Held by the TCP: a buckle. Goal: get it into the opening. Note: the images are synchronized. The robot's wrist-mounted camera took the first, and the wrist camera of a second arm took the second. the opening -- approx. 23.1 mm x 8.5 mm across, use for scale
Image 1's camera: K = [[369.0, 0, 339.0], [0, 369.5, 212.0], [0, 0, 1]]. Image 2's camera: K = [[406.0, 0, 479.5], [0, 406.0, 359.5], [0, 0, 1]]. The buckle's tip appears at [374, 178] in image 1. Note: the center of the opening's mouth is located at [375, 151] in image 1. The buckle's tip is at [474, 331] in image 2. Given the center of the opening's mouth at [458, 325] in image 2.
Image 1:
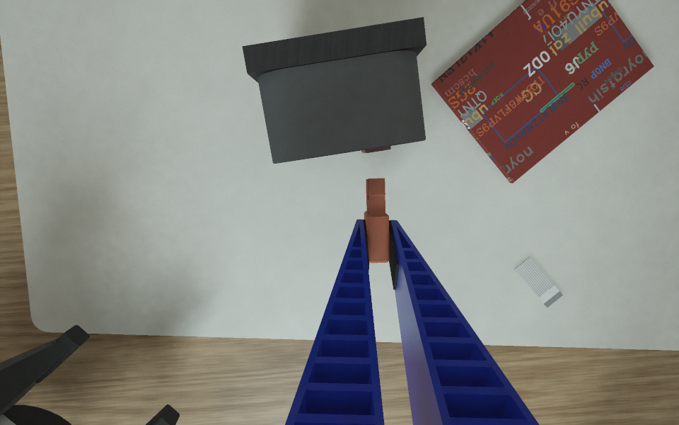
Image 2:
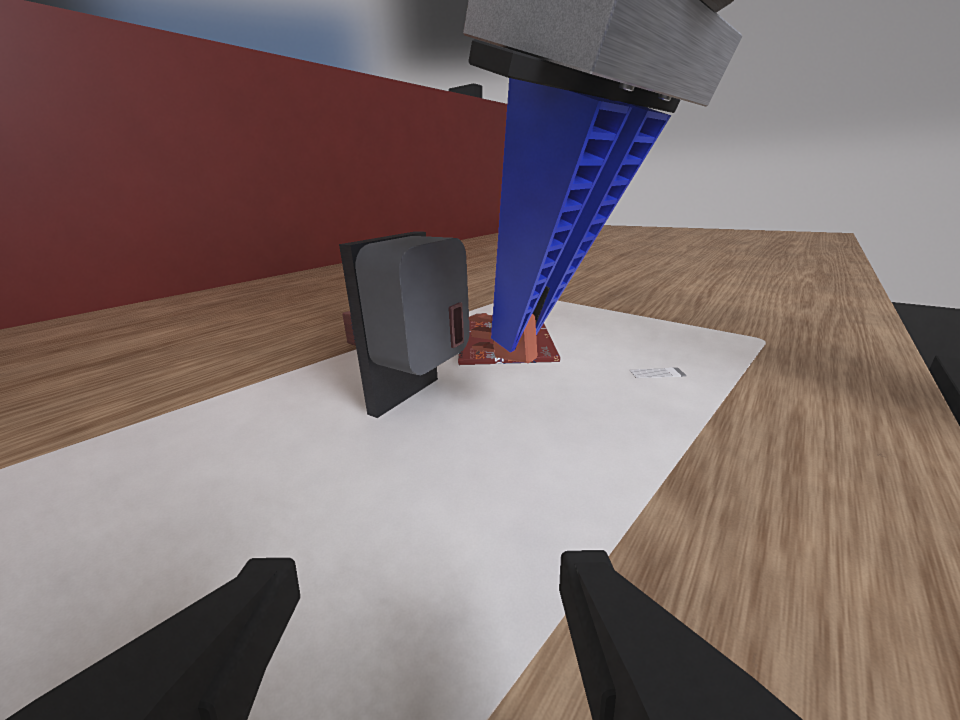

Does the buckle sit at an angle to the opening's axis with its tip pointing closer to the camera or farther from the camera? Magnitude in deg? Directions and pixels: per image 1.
farther, 6°
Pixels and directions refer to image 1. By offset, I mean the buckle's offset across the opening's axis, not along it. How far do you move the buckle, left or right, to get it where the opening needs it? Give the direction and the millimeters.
2 mm right
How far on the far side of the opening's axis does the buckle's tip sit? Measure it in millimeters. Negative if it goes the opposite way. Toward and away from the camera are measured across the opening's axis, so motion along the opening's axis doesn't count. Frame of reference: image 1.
+1
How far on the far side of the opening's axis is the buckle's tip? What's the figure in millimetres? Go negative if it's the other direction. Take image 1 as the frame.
+1
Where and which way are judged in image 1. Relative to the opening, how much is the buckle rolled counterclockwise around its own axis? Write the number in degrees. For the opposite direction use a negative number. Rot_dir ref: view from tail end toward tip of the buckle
0
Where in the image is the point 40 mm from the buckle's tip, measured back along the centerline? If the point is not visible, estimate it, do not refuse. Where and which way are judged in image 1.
[376, 256]
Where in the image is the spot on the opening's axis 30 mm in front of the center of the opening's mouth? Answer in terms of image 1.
[383, 209]
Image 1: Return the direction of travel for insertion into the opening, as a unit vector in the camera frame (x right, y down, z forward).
[-0.15, -0.97, -0.16]
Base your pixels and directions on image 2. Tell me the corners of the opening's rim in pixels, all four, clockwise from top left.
[453, 309], [461, 306], [462, 340], [455, 345]
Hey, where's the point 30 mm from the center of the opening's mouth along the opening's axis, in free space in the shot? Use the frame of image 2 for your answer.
[499, 333]
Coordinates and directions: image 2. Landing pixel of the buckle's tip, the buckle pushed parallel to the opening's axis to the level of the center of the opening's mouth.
[456, 327]
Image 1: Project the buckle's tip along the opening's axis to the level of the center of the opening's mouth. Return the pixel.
[371, 151]
